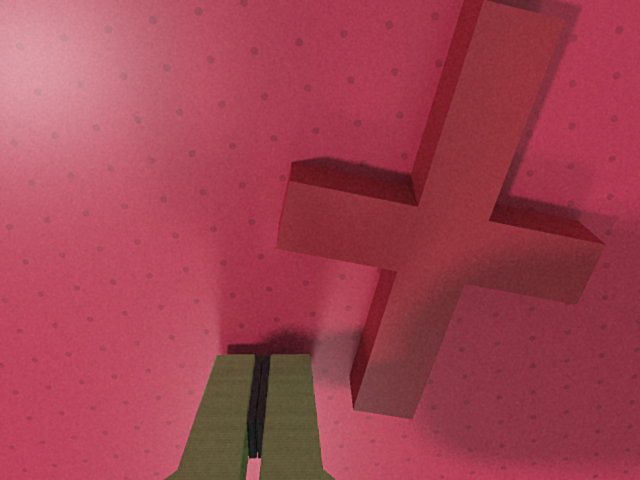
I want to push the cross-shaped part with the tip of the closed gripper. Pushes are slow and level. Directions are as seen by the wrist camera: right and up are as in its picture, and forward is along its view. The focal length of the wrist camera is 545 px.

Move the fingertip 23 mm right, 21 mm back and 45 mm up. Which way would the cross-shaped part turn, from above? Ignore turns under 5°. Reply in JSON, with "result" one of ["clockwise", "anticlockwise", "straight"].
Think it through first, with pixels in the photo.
The push goes from [263, 371] to [369, 166].
In the photo, it goes mostly up.
The center of mass is at [435, 233]. Projected to the push's height, it's at [433, 229].
The push's line passes left of the center of mass.
Pushing up, left of the center of mass, turns it clockwise.
Answer: {"result": "clockwise"}

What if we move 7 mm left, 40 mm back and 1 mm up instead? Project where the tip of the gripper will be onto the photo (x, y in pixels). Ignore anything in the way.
[191, 423]

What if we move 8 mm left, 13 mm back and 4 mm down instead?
[221, 407]

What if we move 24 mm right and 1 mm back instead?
[367, 372]
